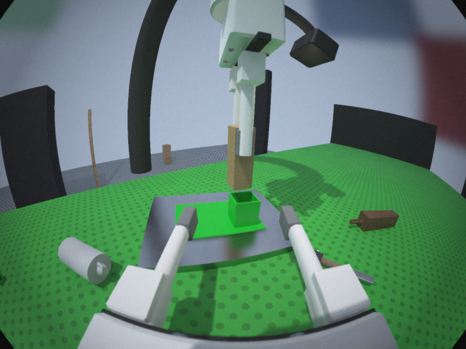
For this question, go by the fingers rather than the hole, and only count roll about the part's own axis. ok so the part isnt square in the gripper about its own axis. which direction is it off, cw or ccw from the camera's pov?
ccw

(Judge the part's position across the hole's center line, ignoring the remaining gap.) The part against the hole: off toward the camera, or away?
away

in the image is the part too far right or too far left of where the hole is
too far left

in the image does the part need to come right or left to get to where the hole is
right
